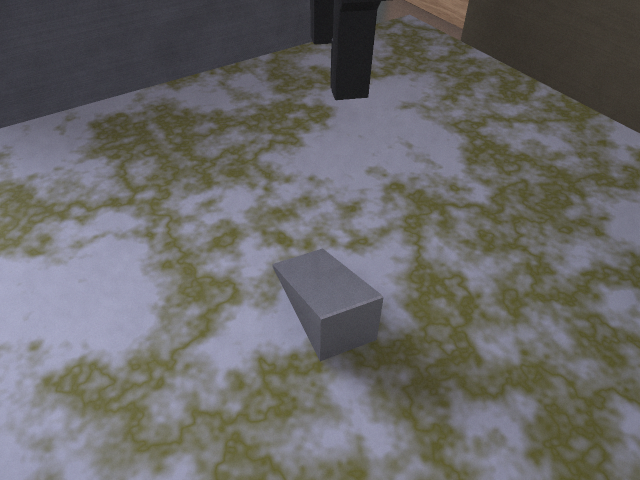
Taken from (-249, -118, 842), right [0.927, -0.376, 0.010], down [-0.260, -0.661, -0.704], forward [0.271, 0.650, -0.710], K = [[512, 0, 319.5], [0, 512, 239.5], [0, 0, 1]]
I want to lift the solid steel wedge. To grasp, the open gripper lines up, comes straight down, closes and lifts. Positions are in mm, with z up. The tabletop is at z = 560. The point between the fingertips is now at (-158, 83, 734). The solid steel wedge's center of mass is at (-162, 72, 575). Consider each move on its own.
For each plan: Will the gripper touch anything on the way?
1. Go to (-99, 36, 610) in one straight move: No
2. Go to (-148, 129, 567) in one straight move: Yes
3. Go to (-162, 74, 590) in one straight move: Yes
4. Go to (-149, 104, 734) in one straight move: No
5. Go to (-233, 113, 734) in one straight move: No
